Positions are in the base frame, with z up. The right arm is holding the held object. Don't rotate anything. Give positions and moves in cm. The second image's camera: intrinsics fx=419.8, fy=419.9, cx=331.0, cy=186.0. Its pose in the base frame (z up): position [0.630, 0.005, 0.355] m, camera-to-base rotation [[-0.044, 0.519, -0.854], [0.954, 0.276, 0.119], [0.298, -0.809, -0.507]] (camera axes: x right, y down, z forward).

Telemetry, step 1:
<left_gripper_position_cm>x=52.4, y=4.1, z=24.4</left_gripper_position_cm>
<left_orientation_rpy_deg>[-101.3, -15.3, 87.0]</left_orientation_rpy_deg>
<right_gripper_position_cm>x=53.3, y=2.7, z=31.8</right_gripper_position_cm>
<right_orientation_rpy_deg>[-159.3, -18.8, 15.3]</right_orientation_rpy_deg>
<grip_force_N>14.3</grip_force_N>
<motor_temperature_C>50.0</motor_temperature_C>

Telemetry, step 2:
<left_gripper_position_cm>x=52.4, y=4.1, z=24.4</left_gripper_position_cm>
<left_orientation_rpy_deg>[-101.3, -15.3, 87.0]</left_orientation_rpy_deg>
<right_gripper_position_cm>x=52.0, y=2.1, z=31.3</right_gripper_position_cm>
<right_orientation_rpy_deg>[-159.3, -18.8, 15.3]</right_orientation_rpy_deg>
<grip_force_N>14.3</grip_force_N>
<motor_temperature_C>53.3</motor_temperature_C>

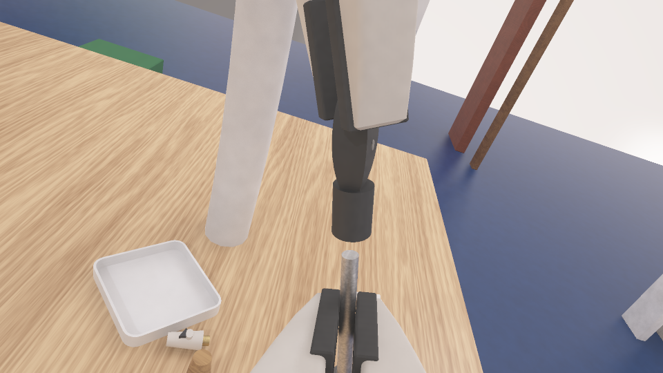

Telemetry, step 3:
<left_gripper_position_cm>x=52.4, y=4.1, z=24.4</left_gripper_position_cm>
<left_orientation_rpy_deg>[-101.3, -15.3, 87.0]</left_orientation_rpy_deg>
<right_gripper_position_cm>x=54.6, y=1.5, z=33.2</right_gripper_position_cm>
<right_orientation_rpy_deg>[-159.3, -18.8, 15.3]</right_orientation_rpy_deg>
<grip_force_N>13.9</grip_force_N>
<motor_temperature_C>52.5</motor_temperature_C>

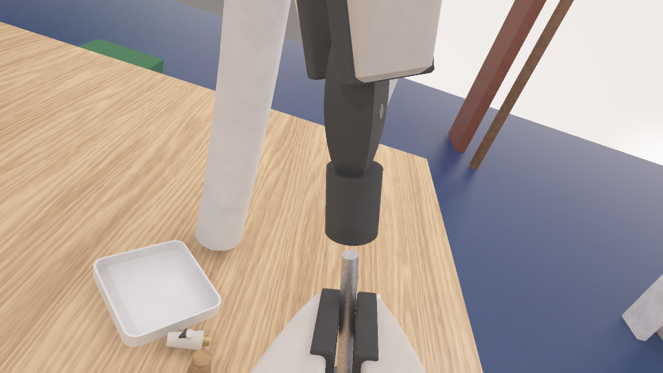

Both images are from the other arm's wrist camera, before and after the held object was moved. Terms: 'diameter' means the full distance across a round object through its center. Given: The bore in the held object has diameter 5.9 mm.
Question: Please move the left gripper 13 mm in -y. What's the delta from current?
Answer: x=0.0, y=-1.3, z=0.0
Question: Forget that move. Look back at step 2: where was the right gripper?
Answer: x=52.0, y=2.1, z=31.3
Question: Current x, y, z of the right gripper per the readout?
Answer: x=54.6, y=1.5, z=33.2
